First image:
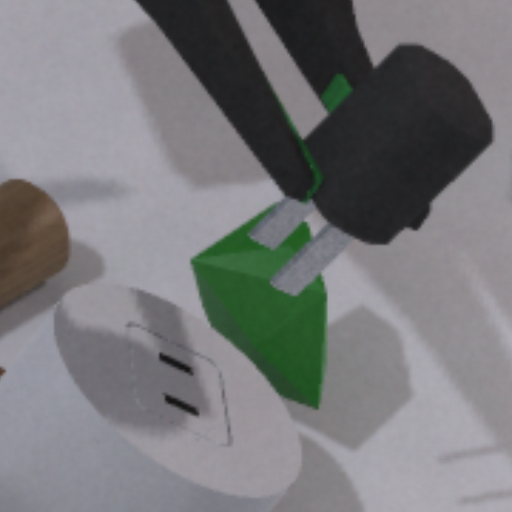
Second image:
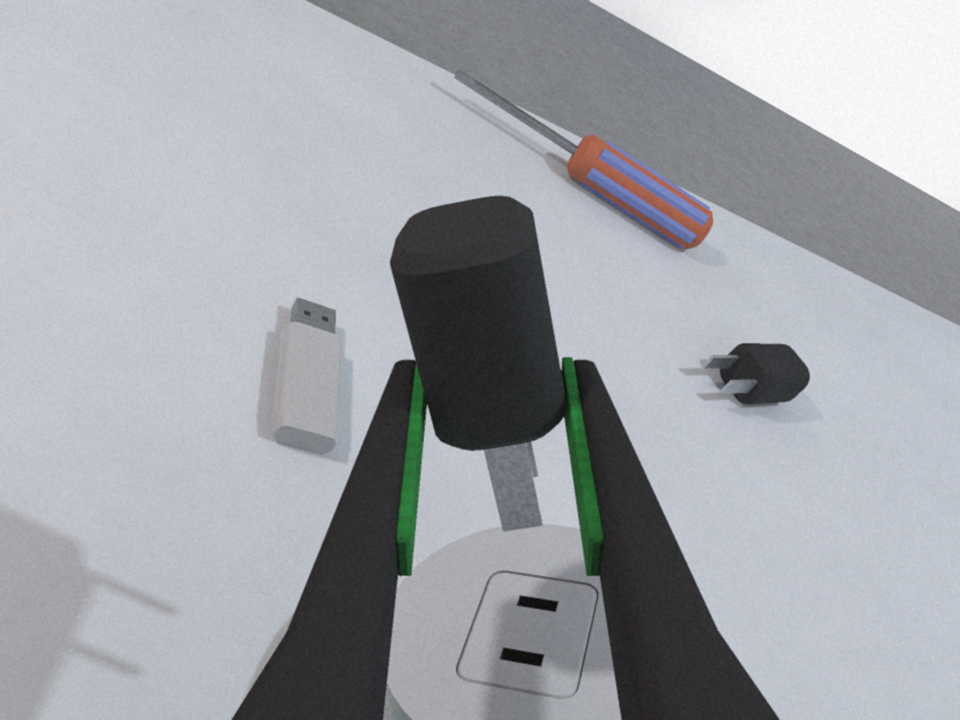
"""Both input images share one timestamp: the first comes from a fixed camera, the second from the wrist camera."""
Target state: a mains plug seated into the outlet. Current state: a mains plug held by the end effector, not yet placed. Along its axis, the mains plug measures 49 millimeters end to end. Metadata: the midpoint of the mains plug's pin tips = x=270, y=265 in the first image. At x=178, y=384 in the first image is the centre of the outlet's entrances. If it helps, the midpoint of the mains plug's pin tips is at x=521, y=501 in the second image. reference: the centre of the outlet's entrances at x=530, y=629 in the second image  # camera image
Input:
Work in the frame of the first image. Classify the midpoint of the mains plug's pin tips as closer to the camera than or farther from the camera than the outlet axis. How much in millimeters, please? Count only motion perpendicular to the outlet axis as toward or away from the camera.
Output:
0 mm
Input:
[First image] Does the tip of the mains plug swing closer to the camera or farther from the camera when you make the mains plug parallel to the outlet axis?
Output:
Farther
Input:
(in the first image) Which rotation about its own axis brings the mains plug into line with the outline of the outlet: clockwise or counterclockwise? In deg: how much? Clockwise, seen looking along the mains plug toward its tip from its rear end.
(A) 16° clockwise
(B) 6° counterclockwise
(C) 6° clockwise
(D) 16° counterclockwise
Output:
A
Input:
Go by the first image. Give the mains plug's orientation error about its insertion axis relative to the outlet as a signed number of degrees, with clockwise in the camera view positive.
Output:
-16°
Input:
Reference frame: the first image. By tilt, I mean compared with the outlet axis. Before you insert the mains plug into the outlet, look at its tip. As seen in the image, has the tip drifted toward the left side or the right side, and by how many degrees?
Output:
The left side, 7 degrees
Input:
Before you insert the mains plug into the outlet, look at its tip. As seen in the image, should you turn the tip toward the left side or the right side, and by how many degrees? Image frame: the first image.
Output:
The right side, 7 degrees
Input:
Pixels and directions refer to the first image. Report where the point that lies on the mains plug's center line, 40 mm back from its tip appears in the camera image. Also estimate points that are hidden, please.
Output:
x=419, y=119
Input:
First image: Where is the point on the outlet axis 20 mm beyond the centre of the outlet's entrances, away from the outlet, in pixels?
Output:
x=238, y=308
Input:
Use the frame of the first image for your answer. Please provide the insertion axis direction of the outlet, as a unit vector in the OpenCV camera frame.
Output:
[-0.59, 0.74, 0.32]
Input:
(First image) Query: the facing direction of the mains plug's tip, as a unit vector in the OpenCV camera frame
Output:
[-0.68, 0.68, 0.27]
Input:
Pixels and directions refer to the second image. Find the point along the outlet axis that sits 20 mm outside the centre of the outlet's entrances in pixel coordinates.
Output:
x=525, y=547
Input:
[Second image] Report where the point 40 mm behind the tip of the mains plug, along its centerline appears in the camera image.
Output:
x=472, y=281
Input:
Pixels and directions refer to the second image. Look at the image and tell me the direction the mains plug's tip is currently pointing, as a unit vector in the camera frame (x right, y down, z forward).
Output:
[0.19, 0.86, 0.47]
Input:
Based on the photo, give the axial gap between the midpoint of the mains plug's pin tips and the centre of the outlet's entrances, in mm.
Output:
31 mm
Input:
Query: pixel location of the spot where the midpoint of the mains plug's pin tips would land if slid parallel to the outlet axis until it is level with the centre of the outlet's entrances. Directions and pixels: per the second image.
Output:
x=529, y=631
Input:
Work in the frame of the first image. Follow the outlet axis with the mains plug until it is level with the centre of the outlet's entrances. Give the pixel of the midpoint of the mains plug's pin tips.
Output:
x=178, y=382
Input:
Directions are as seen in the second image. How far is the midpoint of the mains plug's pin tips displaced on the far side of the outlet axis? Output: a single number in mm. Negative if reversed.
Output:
-1
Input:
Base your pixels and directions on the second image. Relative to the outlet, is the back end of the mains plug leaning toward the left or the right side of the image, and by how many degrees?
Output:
Toward the left side, 7 degrees
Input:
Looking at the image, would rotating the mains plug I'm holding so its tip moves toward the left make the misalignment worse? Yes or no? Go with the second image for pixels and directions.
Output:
No
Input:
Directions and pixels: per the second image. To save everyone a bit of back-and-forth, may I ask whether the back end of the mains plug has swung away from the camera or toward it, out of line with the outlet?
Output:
Away
